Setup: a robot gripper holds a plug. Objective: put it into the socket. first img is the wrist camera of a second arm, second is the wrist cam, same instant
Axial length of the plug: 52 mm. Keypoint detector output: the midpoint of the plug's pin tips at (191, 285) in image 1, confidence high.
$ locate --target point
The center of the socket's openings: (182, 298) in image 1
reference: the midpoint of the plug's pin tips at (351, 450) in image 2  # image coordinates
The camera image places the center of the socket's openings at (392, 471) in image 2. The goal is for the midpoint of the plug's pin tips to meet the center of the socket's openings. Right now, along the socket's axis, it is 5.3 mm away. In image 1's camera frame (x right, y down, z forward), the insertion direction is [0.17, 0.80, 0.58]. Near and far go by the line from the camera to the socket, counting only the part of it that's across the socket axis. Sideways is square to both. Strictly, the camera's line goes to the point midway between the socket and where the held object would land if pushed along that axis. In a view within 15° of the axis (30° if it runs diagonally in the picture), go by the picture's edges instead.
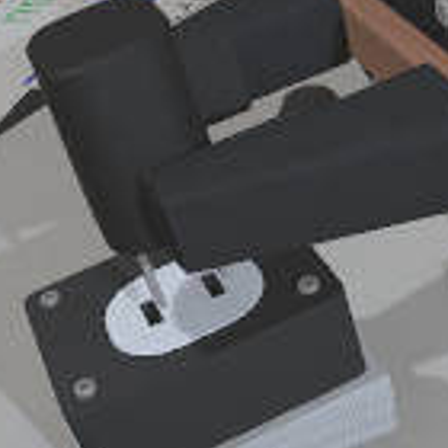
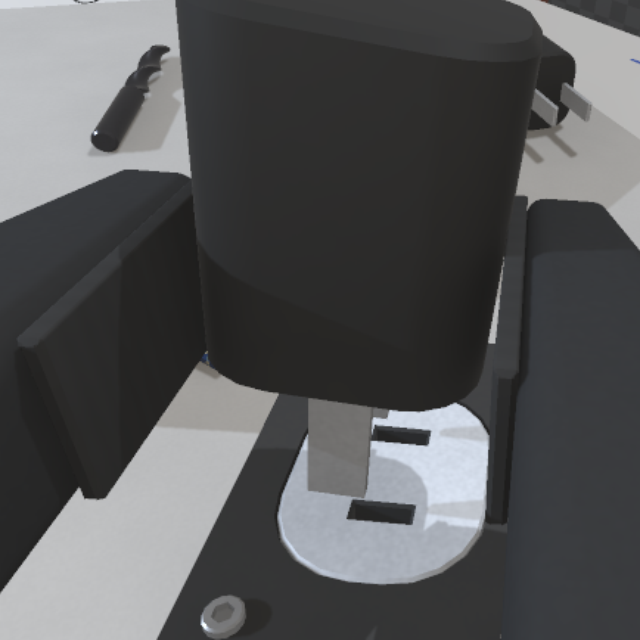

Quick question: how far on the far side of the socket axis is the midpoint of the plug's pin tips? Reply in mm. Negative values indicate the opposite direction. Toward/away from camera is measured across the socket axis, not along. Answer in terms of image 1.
-4

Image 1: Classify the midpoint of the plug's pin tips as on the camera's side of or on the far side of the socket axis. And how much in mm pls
4 mm to the camera's side

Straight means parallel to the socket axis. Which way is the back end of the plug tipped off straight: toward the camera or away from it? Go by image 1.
The back end is tipped away from the camera.

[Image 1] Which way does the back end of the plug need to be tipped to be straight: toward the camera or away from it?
The back end needs to be tipped toward the camera.
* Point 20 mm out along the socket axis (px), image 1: (149, 214)
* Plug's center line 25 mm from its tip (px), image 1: (145, 169)
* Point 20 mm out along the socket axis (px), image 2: (392, 346)
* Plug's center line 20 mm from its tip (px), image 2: (359, 314)
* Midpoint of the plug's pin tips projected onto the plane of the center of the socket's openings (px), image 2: (352, 480)
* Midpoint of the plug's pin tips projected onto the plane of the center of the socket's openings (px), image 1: (199, 307)
